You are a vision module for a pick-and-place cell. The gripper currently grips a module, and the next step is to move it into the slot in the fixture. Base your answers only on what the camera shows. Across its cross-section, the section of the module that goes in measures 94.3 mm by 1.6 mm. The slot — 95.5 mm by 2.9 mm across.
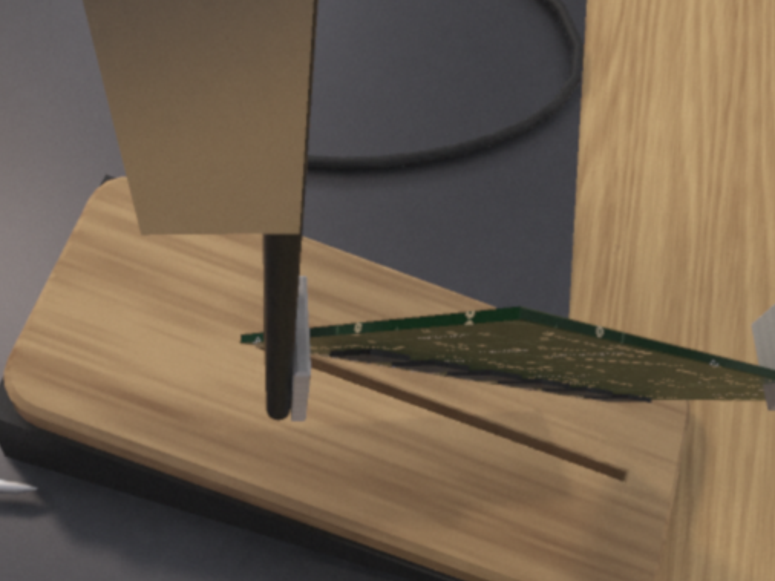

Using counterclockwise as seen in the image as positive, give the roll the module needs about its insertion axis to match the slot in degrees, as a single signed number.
-22
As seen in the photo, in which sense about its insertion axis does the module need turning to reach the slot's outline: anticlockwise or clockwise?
clockwise
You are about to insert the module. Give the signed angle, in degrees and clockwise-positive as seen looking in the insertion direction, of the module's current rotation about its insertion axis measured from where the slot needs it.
-22°
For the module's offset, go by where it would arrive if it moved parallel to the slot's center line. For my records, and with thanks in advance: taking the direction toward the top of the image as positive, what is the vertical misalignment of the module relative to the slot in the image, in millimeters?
-6.6 mm
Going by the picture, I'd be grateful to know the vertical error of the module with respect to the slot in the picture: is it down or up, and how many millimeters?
Down, 6.6 mm
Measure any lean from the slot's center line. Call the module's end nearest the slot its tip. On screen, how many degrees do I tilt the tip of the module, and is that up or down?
20°, down
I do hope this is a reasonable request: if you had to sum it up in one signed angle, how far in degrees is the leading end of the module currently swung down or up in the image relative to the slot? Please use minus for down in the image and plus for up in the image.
+20°
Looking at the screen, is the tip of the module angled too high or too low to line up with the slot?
Too high
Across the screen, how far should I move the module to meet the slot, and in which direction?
11.0 mm to the right
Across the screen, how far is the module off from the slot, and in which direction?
11.0 mm to the left
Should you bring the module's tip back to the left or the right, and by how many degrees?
The right, 29°
